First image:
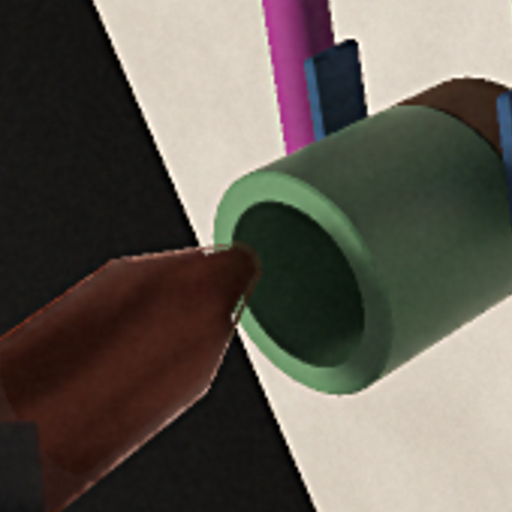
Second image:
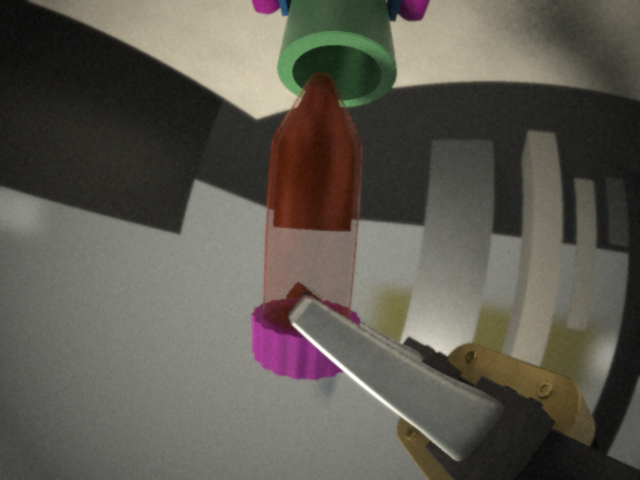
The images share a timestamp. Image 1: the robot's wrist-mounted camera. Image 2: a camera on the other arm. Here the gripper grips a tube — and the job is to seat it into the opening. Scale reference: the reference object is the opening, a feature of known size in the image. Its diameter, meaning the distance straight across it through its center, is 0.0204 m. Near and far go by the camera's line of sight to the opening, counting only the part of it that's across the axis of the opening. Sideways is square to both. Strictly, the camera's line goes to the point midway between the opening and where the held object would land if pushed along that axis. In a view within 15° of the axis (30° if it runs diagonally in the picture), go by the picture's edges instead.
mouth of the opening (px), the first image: [294, 283]
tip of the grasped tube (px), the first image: [247, 258]
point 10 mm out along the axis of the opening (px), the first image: [234, 317]
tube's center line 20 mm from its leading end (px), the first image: [125, 350]
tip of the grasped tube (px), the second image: [321, 77]
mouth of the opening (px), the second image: [336, 76]
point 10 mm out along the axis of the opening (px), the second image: [335, 110]
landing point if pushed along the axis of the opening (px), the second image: [322, 64]
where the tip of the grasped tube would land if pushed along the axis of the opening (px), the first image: [270, 246]

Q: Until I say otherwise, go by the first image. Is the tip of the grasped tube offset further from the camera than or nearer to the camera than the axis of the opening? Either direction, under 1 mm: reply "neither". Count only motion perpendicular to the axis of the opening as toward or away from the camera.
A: neither

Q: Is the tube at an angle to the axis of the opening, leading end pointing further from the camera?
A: no

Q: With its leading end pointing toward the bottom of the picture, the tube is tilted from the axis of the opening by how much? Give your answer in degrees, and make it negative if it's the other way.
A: -7.4

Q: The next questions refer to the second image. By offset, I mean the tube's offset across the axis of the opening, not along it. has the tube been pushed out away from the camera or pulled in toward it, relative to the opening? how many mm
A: pulled in toward the camera, 3.7 mm
